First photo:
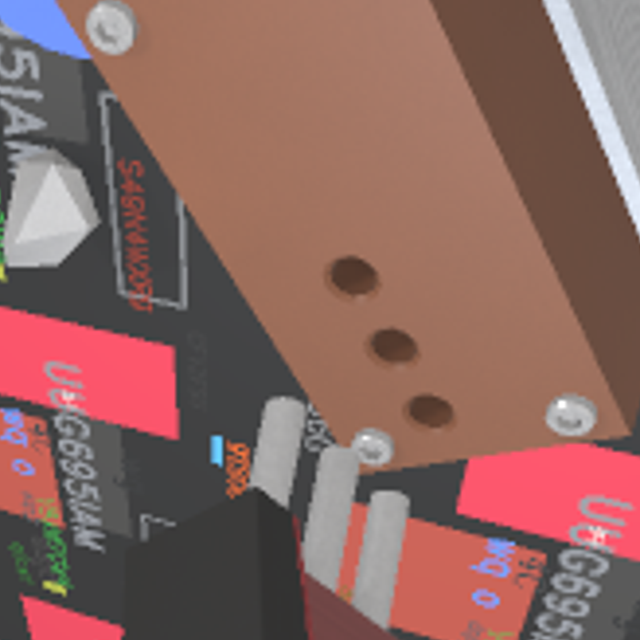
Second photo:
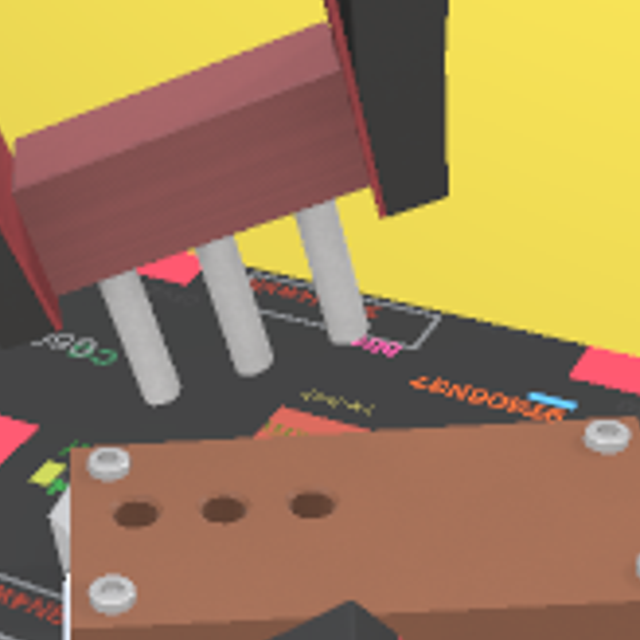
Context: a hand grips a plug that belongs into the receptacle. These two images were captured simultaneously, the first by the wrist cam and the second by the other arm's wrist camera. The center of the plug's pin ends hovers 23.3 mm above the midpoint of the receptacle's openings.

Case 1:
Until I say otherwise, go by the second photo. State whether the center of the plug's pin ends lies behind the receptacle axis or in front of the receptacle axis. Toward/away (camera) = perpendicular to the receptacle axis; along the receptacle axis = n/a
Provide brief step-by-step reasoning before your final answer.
The second photo: leading end at (254, 363), receptacle at (223, 506)
The first photo: leading end at (340, 455), receptacle at (392, 350)
Let g be the gap along the axis, d the offset away from the second photo's camera, and s the offset to the right in the second photo
s ≈ 3.7 mm
In the second photo it looks 17.4 mm out along the axis: 0.8 g + 0.6 d - 0.01 s = 17.4
In the first photo it looks -0.6 mm across the axis (right is positive): -0.79 d - 0.62 s = -0.6
Solving: g = 23.4 mm, d = -2.1 mm
Answer: in front
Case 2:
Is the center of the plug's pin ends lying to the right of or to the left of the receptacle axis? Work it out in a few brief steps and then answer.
Leading end at (254, 363), receptacle at (223, 506)
Gap along the axis ≈ 23.3 mm
Pushed straight in, it lands at (251, 515)
Its miss has a component of 27.7 px to the right
Scale that way ≈ 7.41 px/mm
Offset = 27.7 / 7.41 = 3.7 mm
Answer: right
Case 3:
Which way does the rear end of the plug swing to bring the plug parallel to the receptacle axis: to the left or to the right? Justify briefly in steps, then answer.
Leading end at (254, 363)
30 mm back along its center line: (180, 139)
If it were straight, that would be at (259, 122)
The difference has a component of 79.7 px to the left
At about 9.07 px/mm, that's 79.7 / 9.07 = 8.8 mm
Its rear end leans asin(8.8 / 30) = 17° that way, so its leading end points to the right
Answer: right
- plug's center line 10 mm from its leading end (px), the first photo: (326, 530)
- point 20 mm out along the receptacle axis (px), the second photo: (224, 377)
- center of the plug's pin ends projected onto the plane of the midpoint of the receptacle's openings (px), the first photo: (397, 326)
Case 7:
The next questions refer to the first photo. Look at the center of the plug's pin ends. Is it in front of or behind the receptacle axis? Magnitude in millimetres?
4.3 mm in front
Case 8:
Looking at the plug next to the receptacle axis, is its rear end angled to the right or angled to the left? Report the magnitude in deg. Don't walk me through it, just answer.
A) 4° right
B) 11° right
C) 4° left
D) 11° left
B
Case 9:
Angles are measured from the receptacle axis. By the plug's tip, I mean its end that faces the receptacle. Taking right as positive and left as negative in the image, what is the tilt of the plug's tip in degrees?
-11°
